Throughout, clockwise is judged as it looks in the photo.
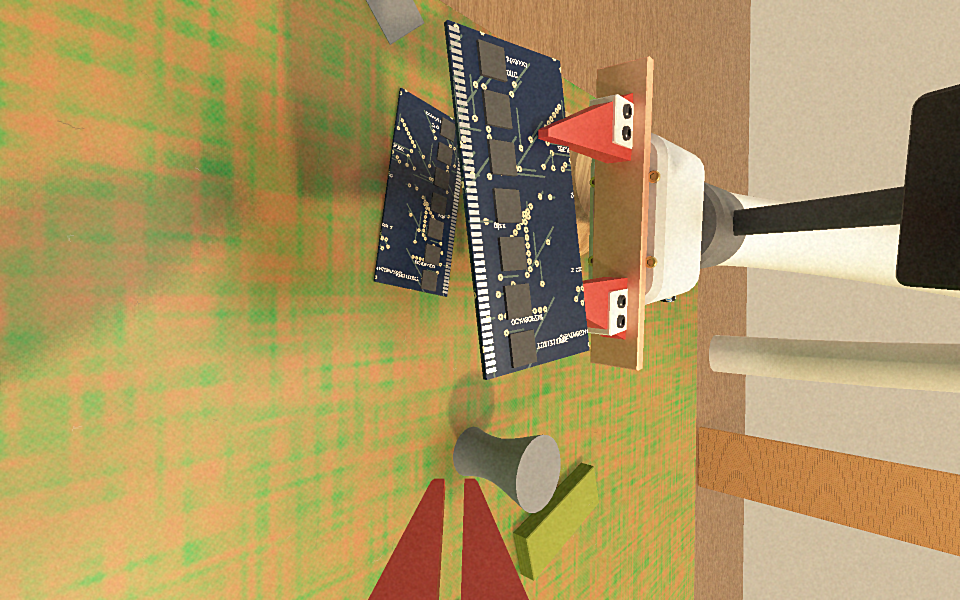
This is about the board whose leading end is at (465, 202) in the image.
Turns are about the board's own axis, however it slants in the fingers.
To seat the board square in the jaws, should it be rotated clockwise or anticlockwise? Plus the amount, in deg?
clockwise, 8°
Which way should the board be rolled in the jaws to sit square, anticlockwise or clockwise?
clockwise
